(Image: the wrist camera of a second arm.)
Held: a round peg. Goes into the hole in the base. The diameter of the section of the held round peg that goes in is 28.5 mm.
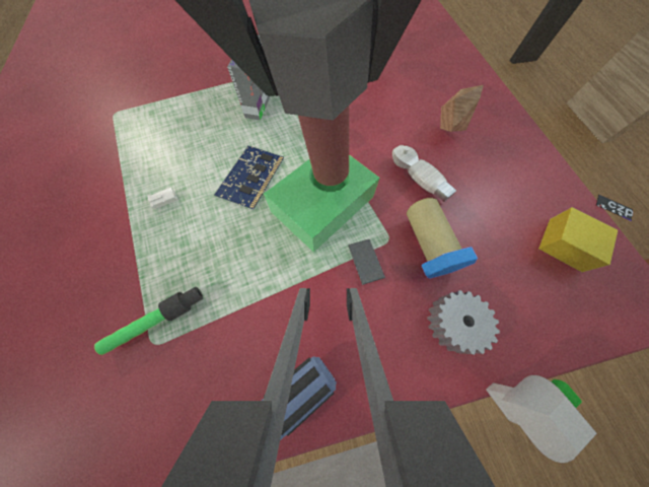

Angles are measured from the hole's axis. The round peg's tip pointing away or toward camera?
away

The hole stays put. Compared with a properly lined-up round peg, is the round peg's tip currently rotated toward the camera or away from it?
The tip is rotated 7.7° away from the camera.

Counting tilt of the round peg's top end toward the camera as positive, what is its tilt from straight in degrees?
7.7°

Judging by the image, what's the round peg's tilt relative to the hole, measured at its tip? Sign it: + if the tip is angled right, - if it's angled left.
6.3°

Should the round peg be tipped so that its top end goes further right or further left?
right

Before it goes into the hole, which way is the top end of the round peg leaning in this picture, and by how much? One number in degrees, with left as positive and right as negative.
6.3°

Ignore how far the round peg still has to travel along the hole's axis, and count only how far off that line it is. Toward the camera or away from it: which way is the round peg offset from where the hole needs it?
Toward
